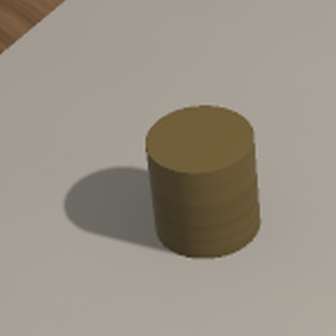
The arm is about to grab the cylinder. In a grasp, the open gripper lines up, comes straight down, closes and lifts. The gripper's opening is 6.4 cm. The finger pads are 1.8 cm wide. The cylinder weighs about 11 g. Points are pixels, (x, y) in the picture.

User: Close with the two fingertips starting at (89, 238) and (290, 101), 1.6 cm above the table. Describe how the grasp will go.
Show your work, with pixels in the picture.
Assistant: Way in: clear.
The fingers overlap it by 0.9 cm from their tips.
Width at the pads: 2.3 cm
Once gripped, the pads press on it head-on.
Weight: about 11 g
Center of mass: (203, 182), 0.3 cm horizontally from the middle of where it's gripped
The pads can hold that.
Answer: It's held firmly, and lifts cleanly.
